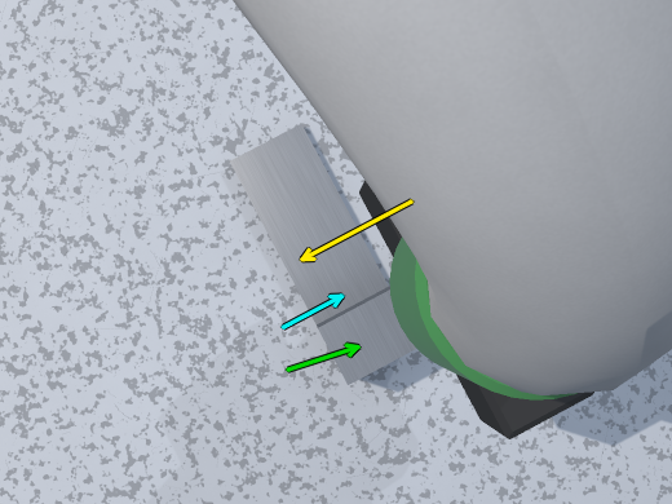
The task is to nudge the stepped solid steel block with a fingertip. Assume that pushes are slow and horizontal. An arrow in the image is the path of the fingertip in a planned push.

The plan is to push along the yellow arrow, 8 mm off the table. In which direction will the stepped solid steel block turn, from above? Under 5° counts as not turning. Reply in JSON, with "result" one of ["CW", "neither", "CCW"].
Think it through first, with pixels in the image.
The push goes from (411, 201) to (302, 259).
In the image, it goes mostly left.
The center of mass is at (347, 294).
The push's line passes above the center of mass.
Pushing left, above the center of mass, turns it counterclockwise.
Answer: {"result": "CCW"}
